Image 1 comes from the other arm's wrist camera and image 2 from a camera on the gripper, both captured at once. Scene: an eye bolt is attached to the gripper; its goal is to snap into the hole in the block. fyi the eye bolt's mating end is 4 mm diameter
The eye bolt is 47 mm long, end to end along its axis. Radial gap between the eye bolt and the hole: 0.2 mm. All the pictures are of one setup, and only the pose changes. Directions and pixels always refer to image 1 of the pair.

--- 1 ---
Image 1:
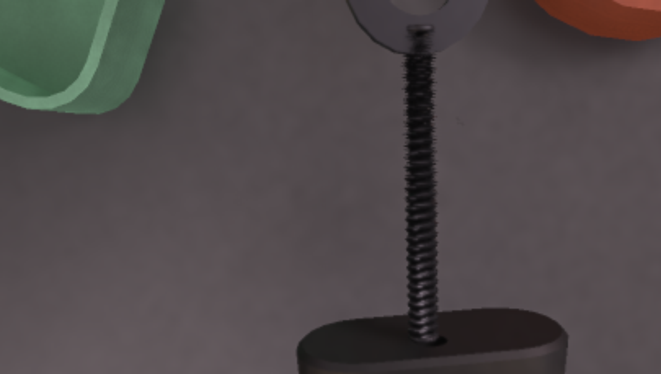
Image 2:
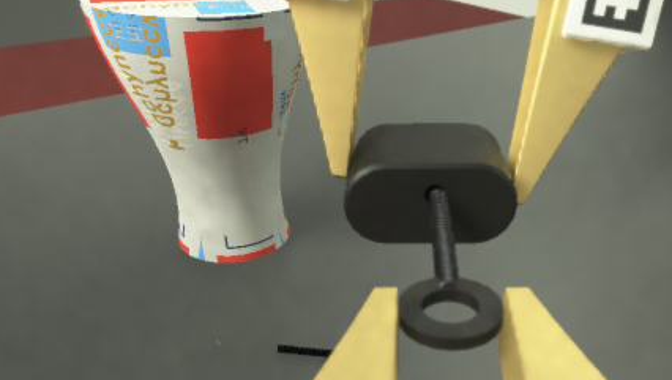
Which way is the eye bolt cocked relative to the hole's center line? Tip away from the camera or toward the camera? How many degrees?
1 deg toward
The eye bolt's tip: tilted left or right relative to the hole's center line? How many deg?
0 deg
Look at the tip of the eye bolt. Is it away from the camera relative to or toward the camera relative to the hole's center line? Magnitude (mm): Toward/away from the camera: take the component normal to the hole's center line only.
0 mm
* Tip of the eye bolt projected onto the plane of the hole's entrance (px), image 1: x=423, y=339

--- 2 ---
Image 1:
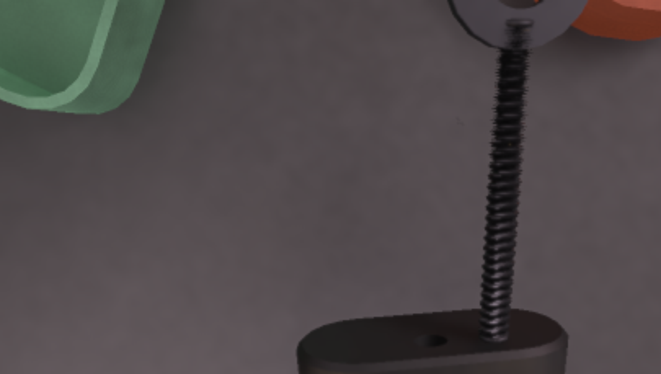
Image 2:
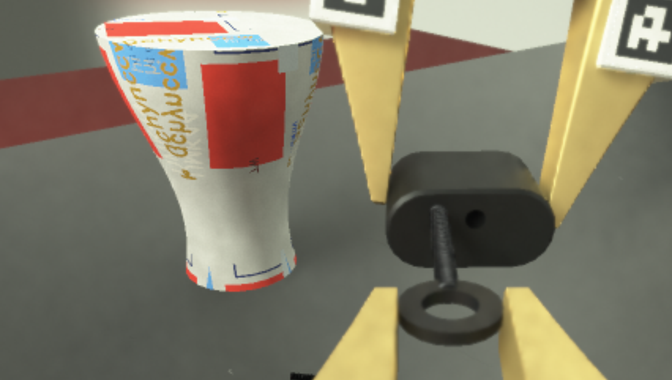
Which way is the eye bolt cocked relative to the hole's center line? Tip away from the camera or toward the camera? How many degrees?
1 deg away
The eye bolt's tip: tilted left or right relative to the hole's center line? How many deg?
2 deg left
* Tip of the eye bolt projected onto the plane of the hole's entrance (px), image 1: x=493, y=339

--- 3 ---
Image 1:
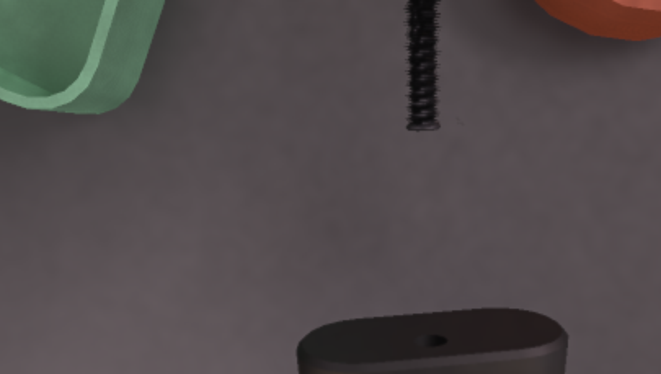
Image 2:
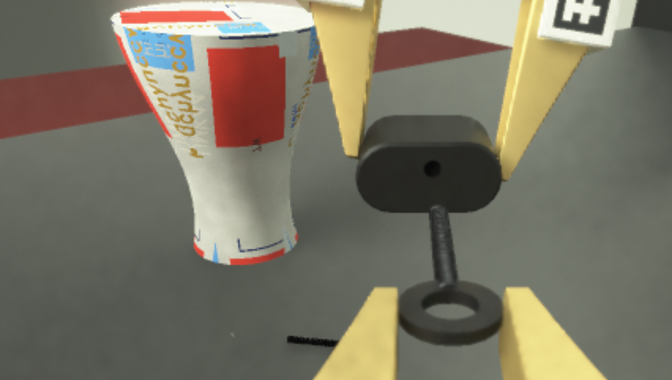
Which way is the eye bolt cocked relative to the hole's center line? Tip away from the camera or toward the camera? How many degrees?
2 deg away
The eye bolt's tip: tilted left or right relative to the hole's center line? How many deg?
0 deg
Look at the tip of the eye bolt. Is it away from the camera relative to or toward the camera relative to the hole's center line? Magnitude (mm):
1 mm away
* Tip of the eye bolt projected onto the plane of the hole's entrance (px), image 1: x=425, y=337
